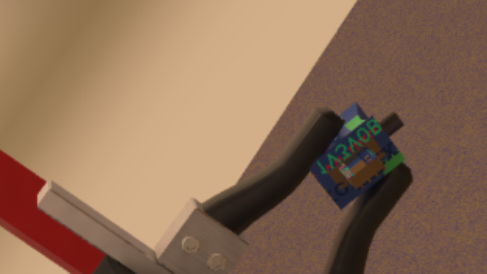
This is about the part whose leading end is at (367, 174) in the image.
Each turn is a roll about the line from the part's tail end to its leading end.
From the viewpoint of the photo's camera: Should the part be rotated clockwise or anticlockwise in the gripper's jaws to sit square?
anticlockwise
